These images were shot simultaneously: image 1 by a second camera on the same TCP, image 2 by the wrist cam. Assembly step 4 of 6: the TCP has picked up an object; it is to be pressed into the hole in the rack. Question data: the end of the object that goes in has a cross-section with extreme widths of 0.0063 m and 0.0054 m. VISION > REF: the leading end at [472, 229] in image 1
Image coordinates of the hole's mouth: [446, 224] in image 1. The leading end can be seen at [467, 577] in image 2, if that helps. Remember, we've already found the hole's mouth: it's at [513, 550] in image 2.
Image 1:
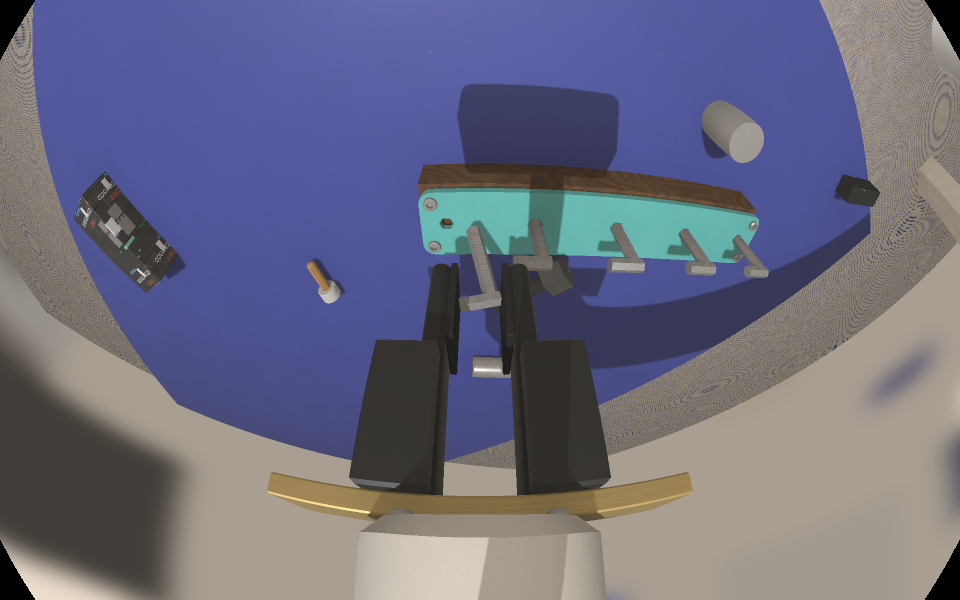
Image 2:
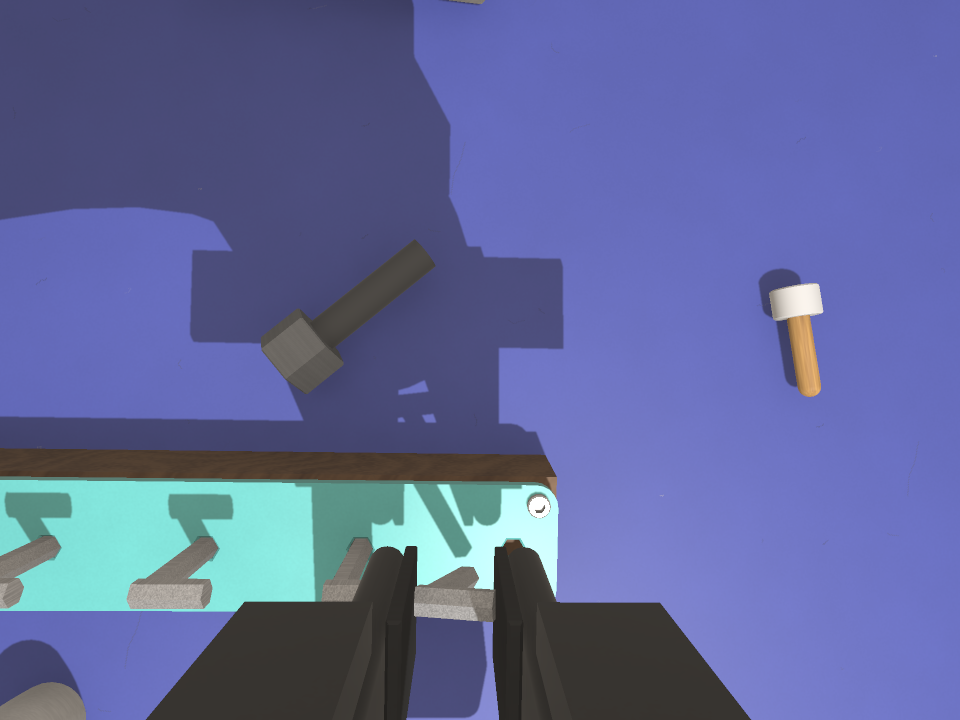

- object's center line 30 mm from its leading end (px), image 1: [488, 286]
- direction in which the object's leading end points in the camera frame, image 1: [-0.21, -0.85, 0.47]
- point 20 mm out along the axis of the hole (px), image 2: [520, 579]
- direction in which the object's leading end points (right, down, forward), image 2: [0.18, 0.23, 0.96]
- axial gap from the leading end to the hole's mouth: 9.8 mm
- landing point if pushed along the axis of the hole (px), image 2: [467, 563]
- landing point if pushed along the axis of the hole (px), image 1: [473, 217]
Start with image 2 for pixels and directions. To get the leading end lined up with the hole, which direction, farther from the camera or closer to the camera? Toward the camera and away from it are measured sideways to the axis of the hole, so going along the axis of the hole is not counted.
closer
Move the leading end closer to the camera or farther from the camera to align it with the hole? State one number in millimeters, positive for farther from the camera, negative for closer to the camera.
-1.6
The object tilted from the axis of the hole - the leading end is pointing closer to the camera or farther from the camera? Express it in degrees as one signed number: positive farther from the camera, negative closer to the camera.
16.4
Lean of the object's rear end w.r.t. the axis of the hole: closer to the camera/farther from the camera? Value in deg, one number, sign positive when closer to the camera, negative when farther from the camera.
16.4
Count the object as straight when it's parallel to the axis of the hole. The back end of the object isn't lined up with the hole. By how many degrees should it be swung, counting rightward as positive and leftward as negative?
+9.9°
